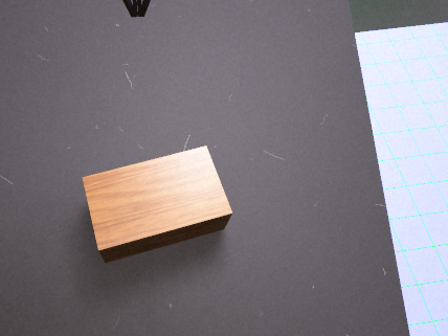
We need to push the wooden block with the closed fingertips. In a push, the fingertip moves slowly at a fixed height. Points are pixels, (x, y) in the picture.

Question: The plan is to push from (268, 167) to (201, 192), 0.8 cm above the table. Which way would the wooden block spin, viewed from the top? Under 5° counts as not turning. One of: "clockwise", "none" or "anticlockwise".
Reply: none
